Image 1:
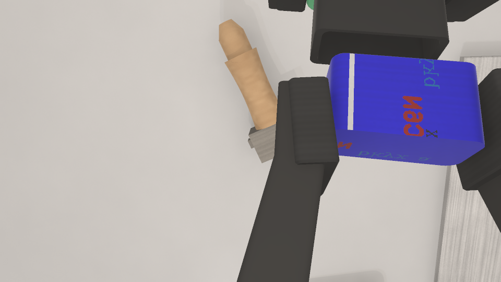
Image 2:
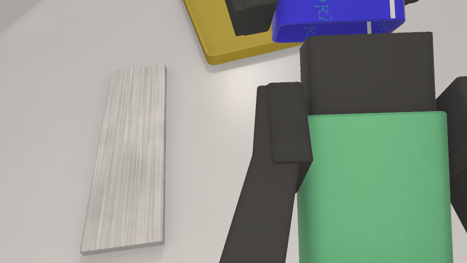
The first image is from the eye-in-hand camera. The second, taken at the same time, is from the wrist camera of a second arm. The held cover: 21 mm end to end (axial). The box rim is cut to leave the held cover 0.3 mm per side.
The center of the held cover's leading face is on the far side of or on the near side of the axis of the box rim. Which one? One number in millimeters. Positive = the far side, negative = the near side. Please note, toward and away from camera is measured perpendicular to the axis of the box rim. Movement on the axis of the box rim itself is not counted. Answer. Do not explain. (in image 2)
+2.0

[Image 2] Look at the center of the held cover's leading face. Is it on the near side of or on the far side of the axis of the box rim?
far side

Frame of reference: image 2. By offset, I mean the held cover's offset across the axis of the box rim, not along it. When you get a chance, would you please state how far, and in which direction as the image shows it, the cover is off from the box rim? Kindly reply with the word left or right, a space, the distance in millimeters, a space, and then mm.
left 7.2 mm

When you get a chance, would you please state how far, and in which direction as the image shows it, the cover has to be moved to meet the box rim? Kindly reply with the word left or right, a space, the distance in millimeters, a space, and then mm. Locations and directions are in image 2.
right 7.2 mm

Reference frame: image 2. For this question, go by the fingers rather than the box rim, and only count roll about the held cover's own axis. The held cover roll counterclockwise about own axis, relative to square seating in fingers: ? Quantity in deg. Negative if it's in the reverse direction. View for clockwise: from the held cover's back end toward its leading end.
0

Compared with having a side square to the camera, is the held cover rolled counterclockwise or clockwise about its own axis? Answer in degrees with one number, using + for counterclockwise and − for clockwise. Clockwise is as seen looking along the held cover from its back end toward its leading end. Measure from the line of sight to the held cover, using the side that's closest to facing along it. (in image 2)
+16

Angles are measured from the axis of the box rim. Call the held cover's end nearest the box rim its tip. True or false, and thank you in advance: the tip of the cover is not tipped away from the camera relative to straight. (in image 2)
True

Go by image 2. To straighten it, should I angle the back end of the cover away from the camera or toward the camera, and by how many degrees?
Toward the camera, 2 degrees
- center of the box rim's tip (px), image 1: [374, 51]
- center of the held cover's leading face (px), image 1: [395, 75]
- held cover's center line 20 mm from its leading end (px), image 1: [396, 145]
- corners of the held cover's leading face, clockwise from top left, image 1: [333, 51], [481, 62], [448, 96], [323, 86]
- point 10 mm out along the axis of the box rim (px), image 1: [375, 84]
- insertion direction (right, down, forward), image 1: [0.12, -0.91, 0.39]
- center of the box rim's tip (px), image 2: [361, 41]
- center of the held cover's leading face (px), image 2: [334, 32]
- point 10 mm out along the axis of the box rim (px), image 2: [360, 5]
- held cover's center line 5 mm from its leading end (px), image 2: [333, 15]
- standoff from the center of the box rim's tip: 4.1 mm
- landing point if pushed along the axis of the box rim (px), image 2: [335, 46]
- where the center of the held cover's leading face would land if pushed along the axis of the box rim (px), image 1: [394, 62]
